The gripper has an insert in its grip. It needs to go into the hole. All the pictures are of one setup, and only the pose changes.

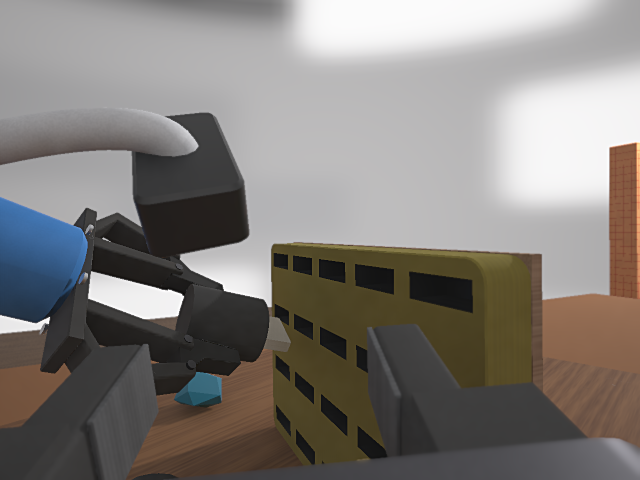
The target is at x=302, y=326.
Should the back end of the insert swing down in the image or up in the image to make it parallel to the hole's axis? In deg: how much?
down, 15°

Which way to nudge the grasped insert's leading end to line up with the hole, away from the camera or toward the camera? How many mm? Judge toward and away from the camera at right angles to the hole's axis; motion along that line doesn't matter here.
toward, 1.0 mm

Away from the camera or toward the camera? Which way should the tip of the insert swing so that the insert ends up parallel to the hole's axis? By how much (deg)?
toward, 6°

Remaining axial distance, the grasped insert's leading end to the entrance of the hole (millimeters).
13.2 mm

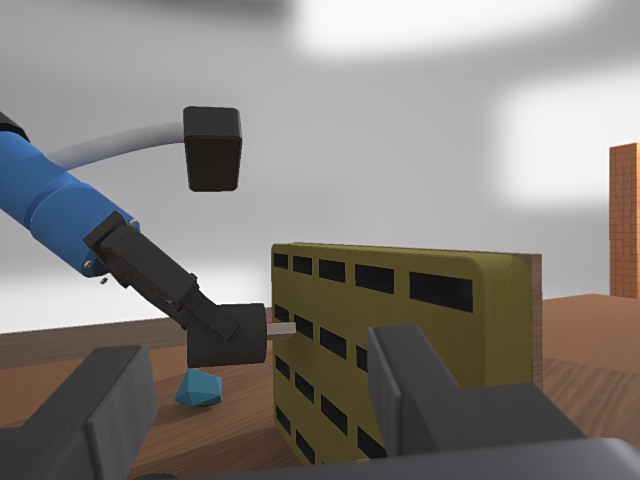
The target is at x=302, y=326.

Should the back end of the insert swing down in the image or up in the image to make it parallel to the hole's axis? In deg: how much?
down, 4°

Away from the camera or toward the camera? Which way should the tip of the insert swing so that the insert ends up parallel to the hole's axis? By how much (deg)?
away, 8°

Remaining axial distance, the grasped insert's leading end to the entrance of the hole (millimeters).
7.8 mm

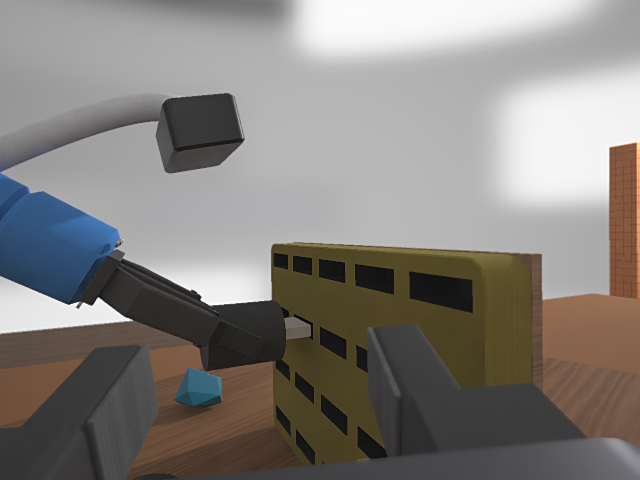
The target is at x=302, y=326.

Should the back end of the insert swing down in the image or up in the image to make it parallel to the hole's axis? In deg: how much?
0°

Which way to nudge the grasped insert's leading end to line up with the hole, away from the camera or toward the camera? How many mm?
0.0 mm

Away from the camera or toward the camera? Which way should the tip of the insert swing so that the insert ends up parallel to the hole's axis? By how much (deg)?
0°

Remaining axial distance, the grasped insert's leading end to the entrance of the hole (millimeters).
0.1 mm

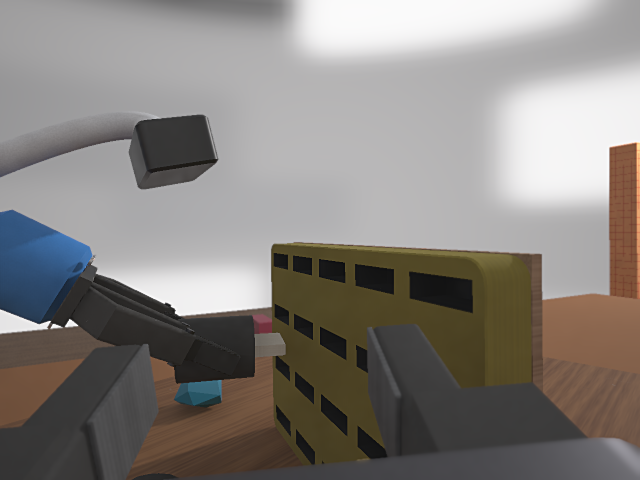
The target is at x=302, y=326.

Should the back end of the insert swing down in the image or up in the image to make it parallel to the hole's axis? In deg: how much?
down, 3°

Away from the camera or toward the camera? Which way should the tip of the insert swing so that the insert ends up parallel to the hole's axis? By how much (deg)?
away, 11°

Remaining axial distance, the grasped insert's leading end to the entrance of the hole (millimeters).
14.1 mm

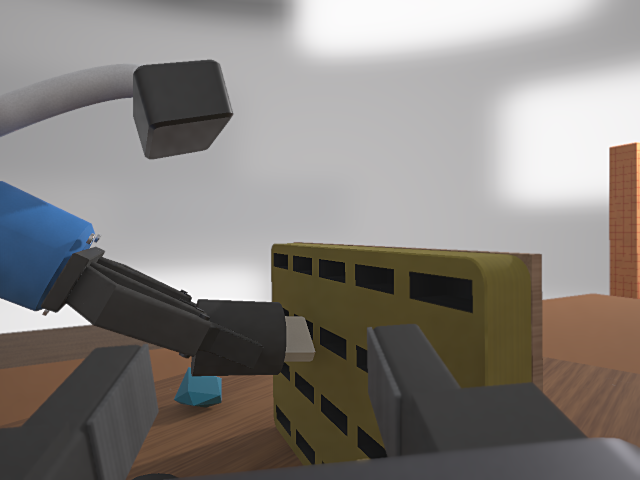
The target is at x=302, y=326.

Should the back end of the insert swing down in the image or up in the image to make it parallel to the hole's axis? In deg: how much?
down, 8°

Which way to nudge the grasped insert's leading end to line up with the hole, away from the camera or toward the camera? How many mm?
away, 28.4 mm

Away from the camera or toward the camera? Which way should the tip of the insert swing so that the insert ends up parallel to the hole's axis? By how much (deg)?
away, 3°

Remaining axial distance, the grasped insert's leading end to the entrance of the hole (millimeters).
8.2 mm

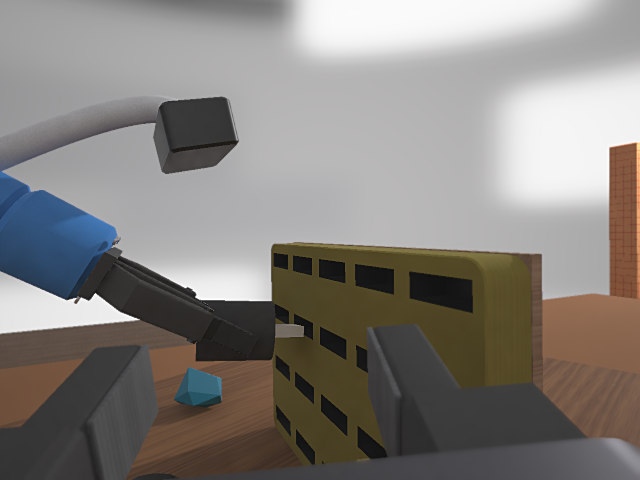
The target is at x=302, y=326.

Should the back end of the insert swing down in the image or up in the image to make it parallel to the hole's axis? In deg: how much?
down, 7°

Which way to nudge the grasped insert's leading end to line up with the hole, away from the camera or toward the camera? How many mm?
toward, 0.7 mm

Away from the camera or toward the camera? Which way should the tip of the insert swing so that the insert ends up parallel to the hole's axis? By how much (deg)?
away, 8°

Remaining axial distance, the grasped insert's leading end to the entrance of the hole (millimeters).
2.6 mm

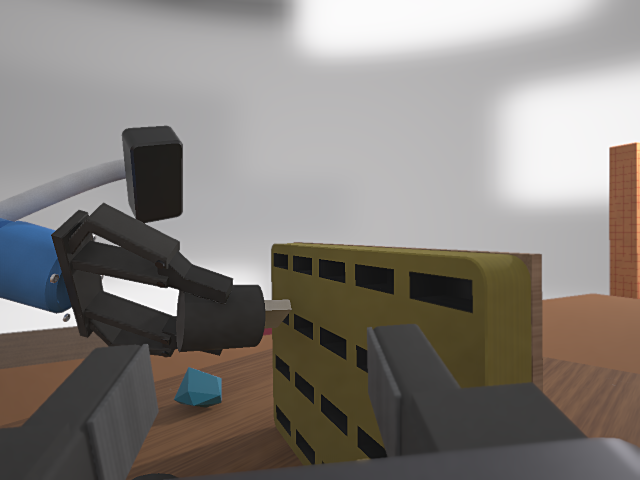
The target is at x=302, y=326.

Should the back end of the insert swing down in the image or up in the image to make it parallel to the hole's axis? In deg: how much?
down, 3°

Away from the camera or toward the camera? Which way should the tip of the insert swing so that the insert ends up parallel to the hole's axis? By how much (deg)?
toward, 2°

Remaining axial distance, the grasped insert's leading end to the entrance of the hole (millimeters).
12.6 mm

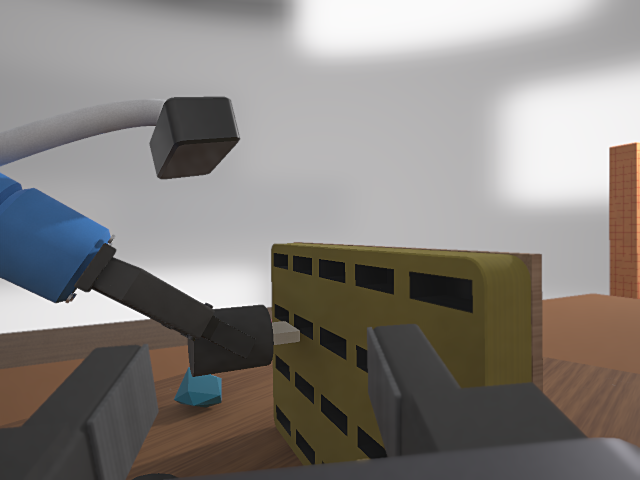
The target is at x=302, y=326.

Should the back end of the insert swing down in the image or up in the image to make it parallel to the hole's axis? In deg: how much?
0°

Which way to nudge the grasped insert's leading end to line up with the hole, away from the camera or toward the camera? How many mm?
toward, 0.9 mm

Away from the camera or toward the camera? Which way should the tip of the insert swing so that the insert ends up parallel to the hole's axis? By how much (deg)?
away, 1°

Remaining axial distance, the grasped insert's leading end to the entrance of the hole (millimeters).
7.0 mm
